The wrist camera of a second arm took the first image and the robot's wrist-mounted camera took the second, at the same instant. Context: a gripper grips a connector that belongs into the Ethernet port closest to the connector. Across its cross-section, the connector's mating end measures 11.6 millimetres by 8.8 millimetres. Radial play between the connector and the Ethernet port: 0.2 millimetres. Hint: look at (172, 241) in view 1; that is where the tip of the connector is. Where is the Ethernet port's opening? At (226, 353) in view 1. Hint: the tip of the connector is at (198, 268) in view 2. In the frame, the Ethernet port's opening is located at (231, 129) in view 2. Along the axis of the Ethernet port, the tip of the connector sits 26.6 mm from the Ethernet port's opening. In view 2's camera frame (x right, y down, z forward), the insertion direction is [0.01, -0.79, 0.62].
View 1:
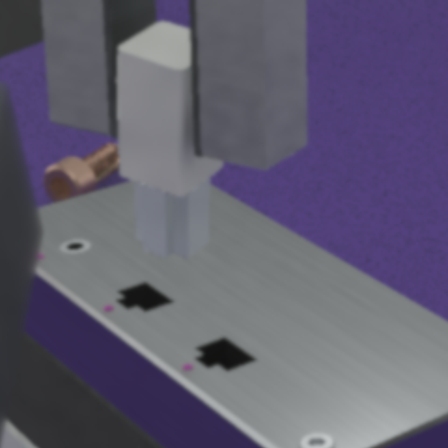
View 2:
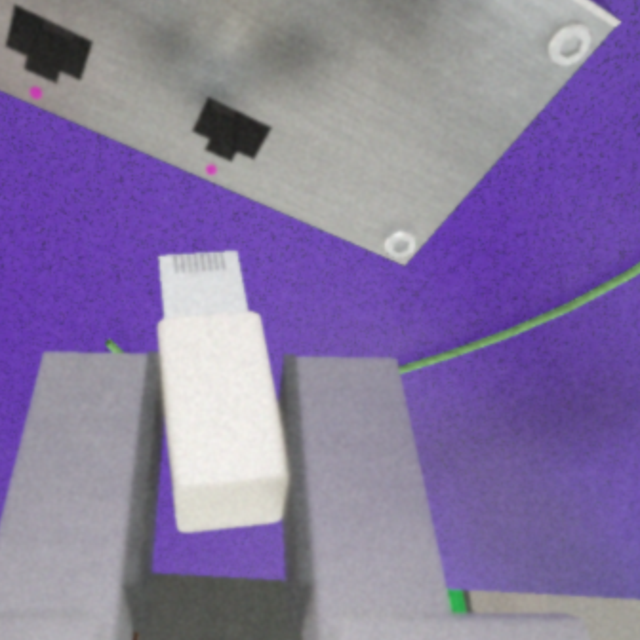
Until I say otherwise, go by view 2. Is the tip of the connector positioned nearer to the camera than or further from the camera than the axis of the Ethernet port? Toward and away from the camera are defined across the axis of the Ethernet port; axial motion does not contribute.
Further
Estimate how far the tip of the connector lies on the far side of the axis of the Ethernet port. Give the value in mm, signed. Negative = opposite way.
+8.1
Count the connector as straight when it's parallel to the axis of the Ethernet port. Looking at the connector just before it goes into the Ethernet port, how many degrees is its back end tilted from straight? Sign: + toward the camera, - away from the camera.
-4°
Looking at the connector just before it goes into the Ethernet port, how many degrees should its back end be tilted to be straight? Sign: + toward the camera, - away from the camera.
+4°
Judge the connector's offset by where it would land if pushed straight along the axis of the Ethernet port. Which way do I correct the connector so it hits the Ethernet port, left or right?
right
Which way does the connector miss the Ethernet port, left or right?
left
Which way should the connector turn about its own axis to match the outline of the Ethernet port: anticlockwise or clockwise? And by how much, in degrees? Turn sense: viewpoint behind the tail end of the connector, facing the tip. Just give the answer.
Clockwise, 24°
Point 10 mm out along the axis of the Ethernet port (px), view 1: (222, 308)
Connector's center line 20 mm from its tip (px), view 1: (171, 147)
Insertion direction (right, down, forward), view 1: [0.01, 0.91, 0.41]
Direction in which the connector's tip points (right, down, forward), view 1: [-0.09, 0.84, 0.54]
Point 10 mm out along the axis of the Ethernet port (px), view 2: (230, 163)
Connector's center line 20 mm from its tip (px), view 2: (212, 372)
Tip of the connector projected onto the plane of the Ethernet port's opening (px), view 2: (206, 169)
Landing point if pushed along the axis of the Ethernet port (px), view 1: (183, 367)
